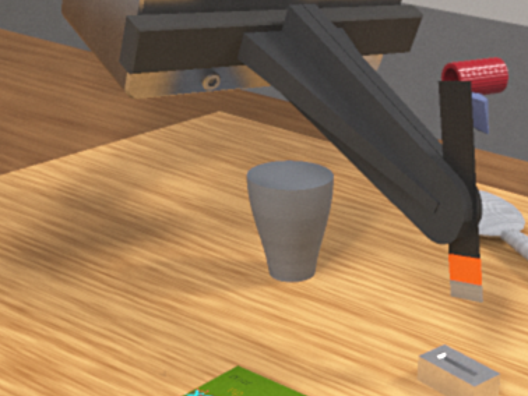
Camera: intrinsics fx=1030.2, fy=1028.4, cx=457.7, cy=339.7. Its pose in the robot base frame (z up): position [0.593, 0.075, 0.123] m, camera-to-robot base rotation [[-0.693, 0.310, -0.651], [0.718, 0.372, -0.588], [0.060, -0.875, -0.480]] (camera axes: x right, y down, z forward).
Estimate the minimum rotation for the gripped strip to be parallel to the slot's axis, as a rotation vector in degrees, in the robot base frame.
[-13, 4, 0]

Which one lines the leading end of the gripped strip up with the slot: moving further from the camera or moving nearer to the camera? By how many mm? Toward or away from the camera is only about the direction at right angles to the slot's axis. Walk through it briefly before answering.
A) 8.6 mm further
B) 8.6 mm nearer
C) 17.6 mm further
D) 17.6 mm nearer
Tip at (466, 299), slot at (459, 364)
Gap along the axis ≈ 12.4 mm
Pushed straight in, it lands at (463, 346)
Its miss has a component of 18.3 px further from the camera
Scale that way ≈ 2.14 px/mm
Offset = 18.3 / 2.14 = 8.6 mm
Answer: B

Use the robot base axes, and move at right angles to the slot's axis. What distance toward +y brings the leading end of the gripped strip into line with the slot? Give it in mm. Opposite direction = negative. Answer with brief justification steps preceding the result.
Move to the right ≈ -0.7 mm, along [-0.67, 0.75, 0.00]
Move further from the camera ≈ -8.6 mm, along [-0.75, -0.67, 0.00]
y: -0.7 × 0.75 + -8.6 × -0.67 = 5.2 mm
Answer: 5.2

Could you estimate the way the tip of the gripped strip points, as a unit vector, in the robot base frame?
[0.07, 0.22, -0.97]

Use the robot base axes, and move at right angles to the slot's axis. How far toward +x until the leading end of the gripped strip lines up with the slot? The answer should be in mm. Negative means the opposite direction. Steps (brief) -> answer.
Move to the right ≈ -0.7 mm, along [-0.67, 0.75, 0.00]
Move further from the camera ≈ -8.6 mm, along [-0.75, -0.67, 0.00]
x: -0.7 × -0.67 + -8.6 × -0.75 = 6.9 mm
Answer: 6.9

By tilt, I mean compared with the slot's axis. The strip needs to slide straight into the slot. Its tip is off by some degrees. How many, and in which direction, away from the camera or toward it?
12 degrees, toward the camera.

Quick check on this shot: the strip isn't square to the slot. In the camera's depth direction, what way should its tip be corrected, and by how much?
Away from the camera, 12°

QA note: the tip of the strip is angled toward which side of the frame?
Right
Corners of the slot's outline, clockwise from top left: (439, 356), (444, 354), (479, 372), (473, 375)
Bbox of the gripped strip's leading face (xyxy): [450, 295, 483, 302]
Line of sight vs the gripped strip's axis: 75°
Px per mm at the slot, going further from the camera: 2.2
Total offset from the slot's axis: 8.6 mm
